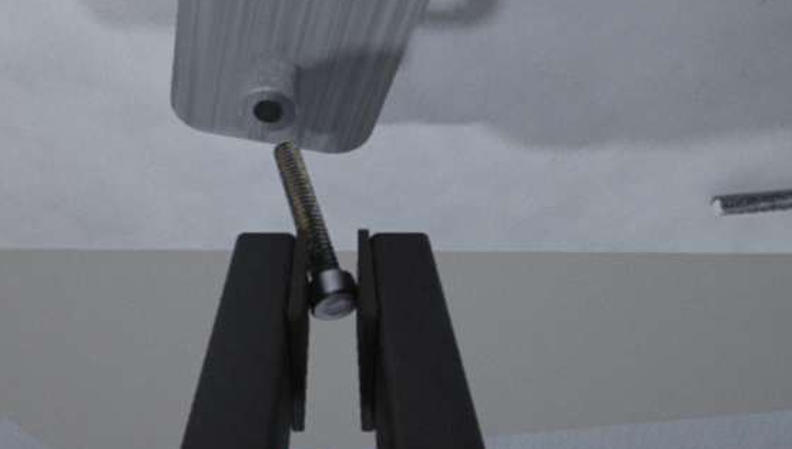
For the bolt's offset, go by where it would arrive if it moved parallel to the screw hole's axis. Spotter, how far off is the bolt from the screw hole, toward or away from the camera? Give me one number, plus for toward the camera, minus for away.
-4.0 mm

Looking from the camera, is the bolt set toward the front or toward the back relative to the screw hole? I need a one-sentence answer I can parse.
It is set toward the back.

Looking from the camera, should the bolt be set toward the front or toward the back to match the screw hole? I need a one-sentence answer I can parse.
It should be set toward the front.

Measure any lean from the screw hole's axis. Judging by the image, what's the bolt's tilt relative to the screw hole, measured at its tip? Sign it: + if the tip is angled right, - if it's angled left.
-15°

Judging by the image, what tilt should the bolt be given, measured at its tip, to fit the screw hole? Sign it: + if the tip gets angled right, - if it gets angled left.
15°

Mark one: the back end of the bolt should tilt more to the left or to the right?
left

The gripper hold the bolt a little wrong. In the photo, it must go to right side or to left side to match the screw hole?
Left side

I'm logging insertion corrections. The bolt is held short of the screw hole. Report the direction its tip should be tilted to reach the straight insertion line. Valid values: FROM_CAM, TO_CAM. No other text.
TO_CAM

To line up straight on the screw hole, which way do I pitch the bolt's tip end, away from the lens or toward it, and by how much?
Toward the lens, 3°
